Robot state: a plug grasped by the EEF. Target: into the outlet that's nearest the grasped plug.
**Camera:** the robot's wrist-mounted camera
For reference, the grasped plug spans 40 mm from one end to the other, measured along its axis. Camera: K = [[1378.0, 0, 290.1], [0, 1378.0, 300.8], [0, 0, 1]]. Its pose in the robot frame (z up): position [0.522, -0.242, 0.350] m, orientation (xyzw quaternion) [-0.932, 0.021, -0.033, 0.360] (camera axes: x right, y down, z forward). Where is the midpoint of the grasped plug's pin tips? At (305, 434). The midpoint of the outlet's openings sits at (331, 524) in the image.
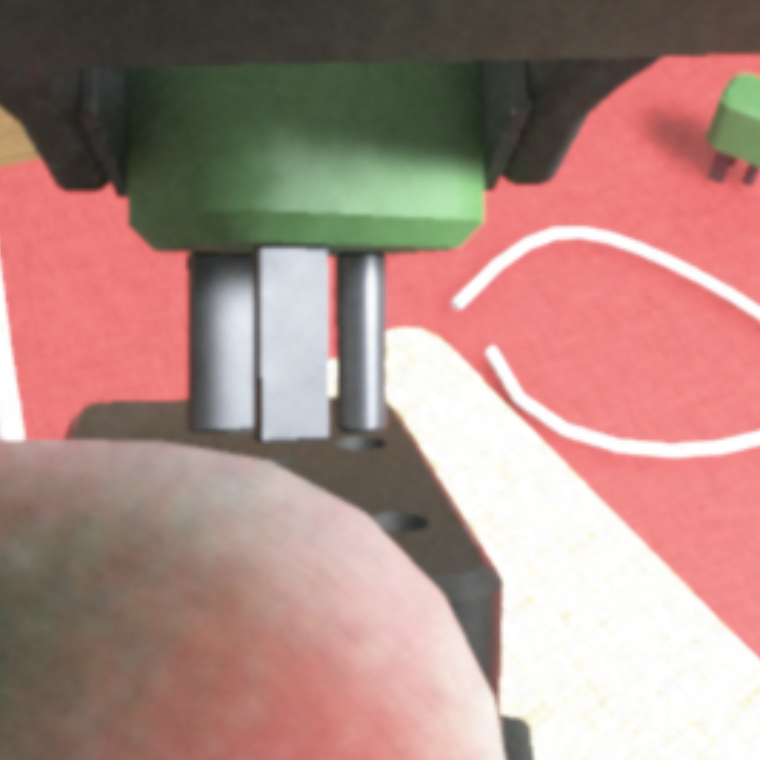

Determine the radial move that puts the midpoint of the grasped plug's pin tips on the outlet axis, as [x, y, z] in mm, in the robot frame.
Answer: [1.7, -4.3, 3.4]
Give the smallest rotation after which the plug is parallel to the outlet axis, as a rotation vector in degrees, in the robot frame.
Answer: [11, -1, 0]
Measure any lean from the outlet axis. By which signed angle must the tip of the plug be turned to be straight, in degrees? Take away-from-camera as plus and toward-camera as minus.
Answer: +11°
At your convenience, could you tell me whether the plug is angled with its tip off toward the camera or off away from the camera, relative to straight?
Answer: Toward
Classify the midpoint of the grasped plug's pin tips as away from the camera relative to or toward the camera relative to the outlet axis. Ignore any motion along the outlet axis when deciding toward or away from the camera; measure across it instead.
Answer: away
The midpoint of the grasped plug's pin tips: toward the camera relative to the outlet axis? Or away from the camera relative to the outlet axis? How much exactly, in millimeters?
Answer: 5.3 mm away
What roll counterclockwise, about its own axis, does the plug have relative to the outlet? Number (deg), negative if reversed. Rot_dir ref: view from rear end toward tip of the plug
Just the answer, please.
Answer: 26
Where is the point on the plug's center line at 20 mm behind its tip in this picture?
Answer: (304, 209)
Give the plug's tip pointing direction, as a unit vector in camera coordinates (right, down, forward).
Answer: [0.00, 1.00, -0.02]
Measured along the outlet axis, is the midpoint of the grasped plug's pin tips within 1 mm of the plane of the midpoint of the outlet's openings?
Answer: no
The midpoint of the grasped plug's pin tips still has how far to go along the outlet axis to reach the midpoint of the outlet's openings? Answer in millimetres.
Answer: 6.5 mm
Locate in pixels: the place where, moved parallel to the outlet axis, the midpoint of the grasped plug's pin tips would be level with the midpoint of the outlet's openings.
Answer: (305, 504)
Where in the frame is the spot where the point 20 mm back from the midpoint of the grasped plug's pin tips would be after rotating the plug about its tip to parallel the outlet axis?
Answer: (305, 209)
